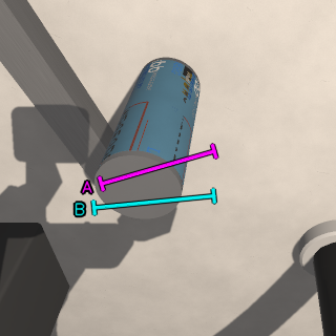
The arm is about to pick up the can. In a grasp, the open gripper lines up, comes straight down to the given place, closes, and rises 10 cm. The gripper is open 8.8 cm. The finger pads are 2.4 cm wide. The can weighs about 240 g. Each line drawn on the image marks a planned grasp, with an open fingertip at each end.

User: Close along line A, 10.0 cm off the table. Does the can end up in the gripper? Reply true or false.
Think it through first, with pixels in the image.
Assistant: Open fingertips: (101, 183) and (214, 151)
Way in: clear.
The fingers overlap it by 3.4 cm from their tips.
Width at the pads: 5.2 cm
Once gripped, the pads press on it head-on.
Weight: about 240 g
Center of mass: (156, 128), 1.2 cm horizontally from the middle of where it's gripped
The pads can hold that.
Answer: true
